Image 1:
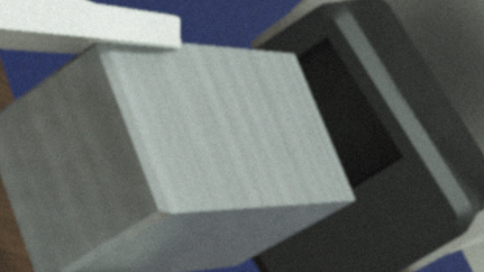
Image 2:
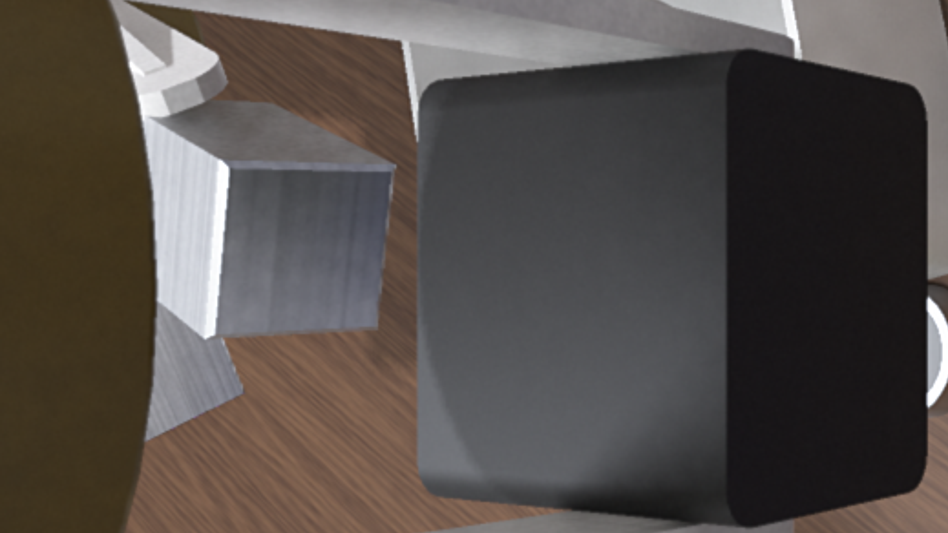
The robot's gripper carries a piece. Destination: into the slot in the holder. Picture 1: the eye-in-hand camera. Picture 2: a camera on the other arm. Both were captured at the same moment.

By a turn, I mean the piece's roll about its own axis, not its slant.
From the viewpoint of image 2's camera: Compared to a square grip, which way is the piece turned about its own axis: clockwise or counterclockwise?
clockwise

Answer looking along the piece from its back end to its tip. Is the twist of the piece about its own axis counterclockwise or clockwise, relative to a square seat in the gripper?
counterclockwise

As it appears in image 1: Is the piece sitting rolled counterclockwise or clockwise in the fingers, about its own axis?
counterclockwise
